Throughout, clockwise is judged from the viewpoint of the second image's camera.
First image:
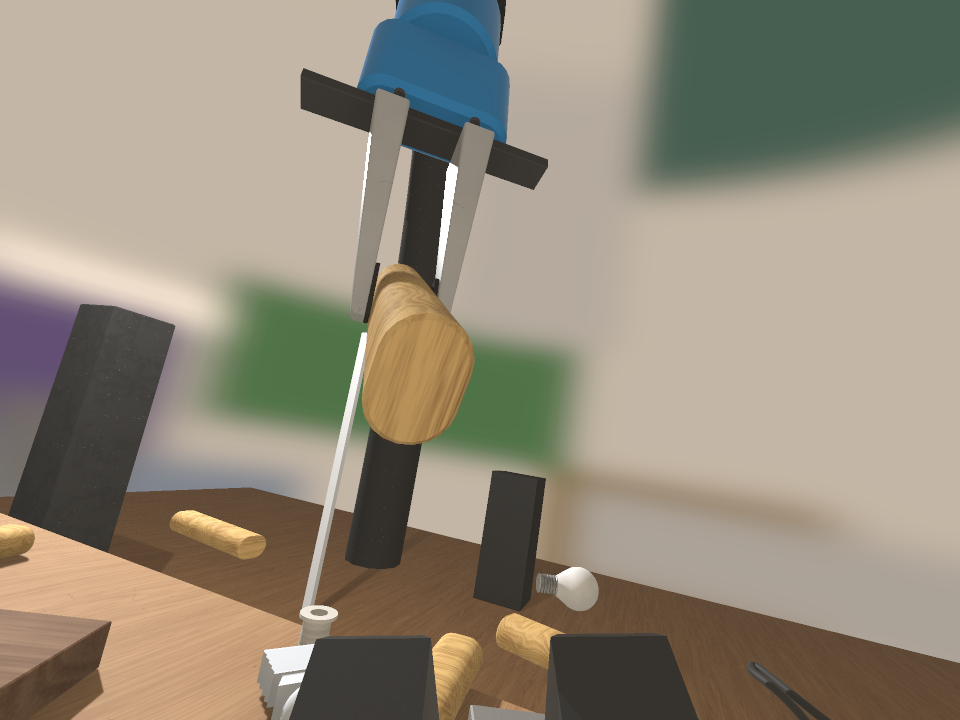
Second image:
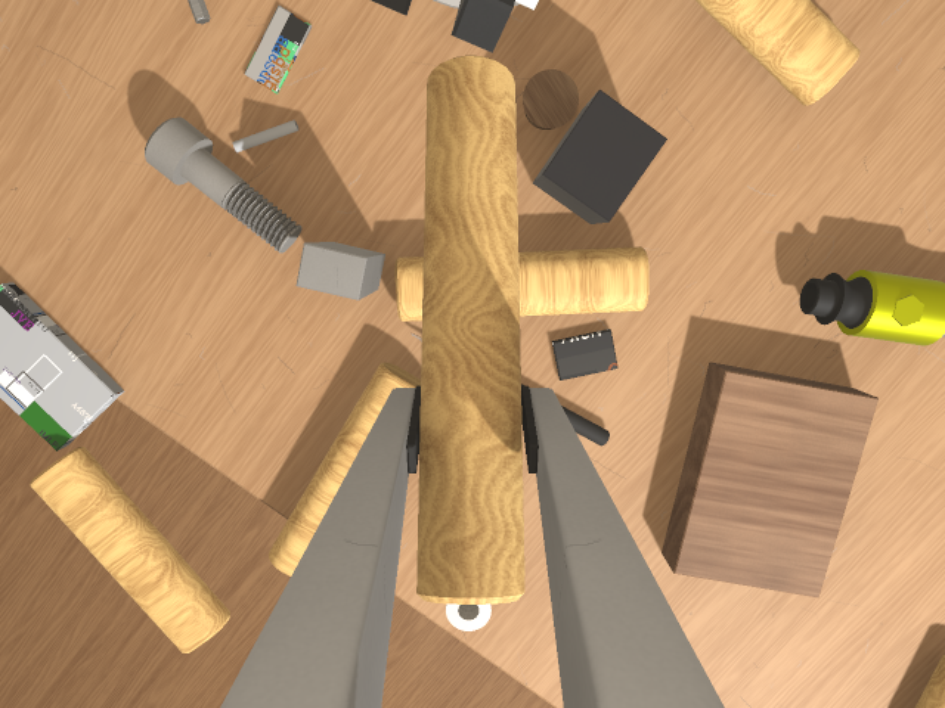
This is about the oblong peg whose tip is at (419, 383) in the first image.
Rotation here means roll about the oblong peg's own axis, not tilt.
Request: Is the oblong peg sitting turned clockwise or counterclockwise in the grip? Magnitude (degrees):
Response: 5° counterclockwise
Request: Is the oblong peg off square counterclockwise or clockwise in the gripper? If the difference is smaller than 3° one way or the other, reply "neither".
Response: Counterclockwise
